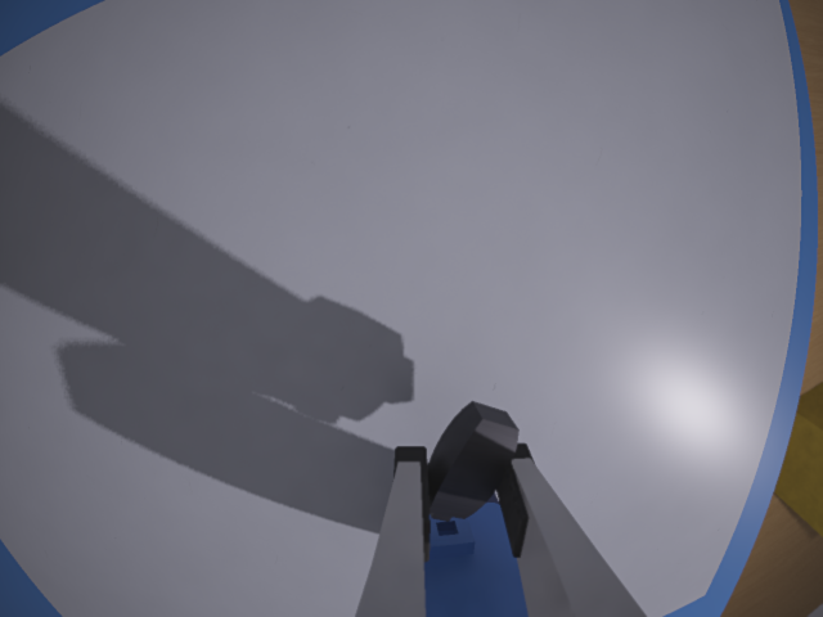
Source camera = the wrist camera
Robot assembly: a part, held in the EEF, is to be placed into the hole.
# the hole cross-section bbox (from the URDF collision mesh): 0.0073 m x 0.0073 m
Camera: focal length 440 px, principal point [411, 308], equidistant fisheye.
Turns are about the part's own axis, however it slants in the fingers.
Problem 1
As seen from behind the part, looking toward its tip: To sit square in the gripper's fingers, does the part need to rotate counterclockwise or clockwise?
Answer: Clockwise

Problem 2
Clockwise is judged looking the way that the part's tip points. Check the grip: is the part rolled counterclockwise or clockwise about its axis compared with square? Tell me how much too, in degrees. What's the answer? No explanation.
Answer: Counterclockwise, 9°
